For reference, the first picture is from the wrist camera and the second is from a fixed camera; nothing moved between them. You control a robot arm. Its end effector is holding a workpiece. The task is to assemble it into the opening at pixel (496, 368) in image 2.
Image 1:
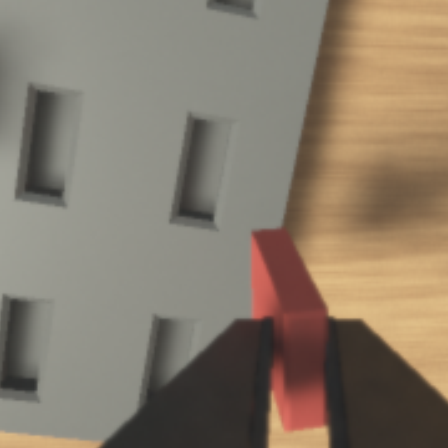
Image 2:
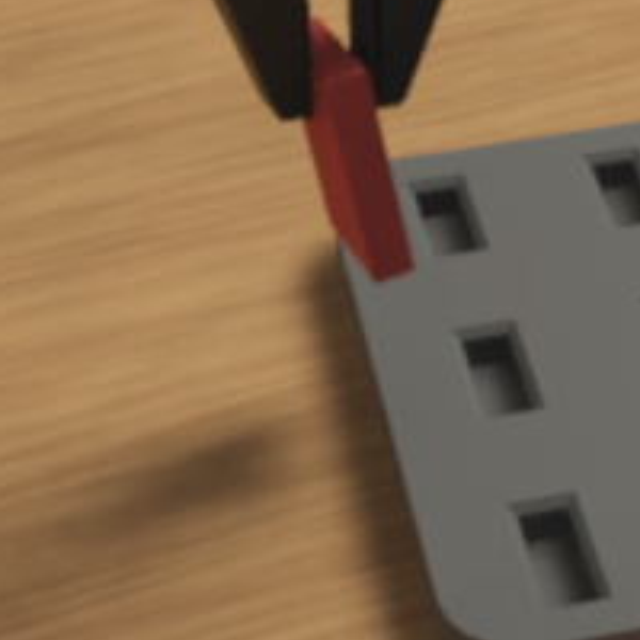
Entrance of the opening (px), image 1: [204, 172]
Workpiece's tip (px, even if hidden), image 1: [268, 276]
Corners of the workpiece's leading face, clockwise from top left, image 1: [254, 232], [281, 230], [281, 318], [255, 320]
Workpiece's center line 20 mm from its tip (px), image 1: [291, 334]
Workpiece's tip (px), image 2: [373, 250]
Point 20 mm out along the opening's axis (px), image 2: [482, 244]
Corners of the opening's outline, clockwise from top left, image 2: [459, 333], [507, 325], [534, 404], [484, 413]
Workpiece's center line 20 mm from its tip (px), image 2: [339, 119]
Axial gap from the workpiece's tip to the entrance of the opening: 13.3 mm
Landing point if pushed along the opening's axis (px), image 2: [385, 330]
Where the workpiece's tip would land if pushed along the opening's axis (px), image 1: [262, 249]
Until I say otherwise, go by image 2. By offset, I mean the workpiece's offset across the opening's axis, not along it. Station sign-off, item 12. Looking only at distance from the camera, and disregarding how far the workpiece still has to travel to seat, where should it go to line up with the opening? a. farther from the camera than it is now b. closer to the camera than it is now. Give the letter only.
b
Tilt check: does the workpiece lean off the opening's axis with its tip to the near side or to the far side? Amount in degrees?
2° to the near side
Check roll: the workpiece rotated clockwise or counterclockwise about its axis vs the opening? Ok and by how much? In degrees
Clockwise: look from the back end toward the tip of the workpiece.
12° counterclockwise
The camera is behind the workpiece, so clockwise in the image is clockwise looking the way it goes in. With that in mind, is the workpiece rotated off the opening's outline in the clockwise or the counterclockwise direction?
It's rotated off in the counterclockwise direction.
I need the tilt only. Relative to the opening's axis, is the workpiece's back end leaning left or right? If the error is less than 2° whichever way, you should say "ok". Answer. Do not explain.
Left
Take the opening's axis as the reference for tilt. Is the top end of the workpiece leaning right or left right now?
Left
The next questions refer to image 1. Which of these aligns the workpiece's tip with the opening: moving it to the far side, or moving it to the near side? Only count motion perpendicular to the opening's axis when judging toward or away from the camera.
Near side
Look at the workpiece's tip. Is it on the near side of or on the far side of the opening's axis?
Far side
